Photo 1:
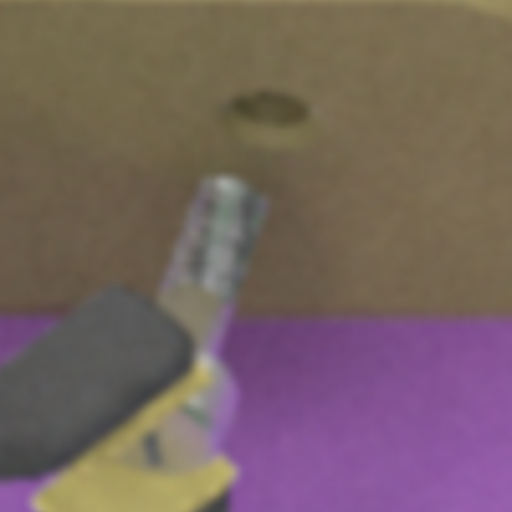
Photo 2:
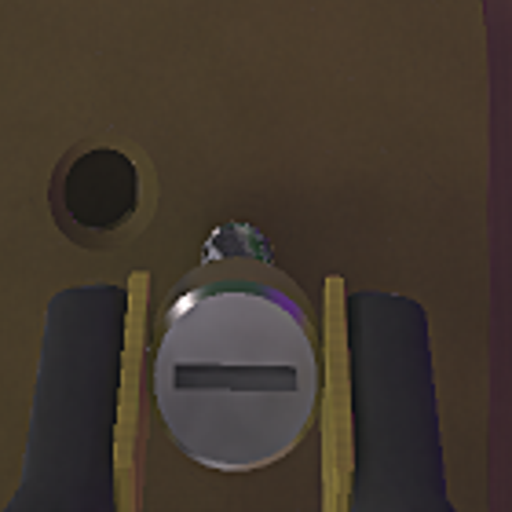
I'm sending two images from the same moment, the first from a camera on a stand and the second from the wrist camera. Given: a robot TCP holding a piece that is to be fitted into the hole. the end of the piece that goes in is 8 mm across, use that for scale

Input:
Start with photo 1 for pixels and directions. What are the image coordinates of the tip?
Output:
(232, 199)
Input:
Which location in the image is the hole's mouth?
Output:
(271, 121)
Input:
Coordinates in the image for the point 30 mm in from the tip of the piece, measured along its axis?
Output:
(157, 414)
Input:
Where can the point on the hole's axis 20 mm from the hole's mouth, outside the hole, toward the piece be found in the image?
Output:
(250, 283)
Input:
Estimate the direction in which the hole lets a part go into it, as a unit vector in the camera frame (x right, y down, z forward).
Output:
[0.01, -0.82, 0.57]
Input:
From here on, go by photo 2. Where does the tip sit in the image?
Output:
(237, 259)
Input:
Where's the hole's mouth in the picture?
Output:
(103, 191)
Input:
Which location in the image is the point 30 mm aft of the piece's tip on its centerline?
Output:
(235, 364)
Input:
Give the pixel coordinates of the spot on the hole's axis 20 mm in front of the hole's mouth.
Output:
(122, 217)
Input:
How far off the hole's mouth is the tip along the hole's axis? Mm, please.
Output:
1.7 mm
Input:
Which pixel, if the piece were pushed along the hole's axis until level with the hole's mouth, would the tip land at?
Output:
(235, 256)
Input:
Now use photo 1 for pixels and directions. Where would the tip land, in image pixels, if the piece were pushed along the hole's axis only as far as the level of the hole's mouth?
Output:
(234, 186)
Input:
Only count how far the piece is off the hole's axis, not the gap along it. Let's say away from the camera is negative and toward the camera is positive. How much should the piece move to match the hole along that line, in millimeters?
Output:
+15.6 mm
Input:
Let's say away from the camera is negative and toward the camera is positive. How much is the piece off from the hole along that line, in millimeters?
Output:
-15.6 mm
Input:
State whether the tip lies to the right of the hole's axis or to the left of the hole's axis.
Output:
Left
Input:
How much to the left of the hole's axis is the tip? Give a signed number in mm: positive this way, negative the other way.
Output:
+3.1
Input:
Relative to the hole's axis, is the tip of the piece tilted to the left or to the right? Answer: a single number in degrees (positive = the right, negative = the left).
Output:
+9
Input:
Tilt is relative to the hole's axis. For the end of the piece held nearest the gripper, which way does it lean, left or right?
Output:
left
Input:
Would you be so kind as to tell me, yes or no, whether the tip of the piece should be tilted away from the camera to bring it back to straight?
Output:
No
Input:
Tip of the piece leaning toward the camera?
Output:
No
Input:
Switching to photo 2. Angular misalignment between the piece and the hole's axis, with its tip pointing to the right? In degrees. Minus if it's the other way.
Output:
+11
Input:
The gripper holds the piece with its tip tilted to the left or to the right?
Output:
The tip is tilted to the right.
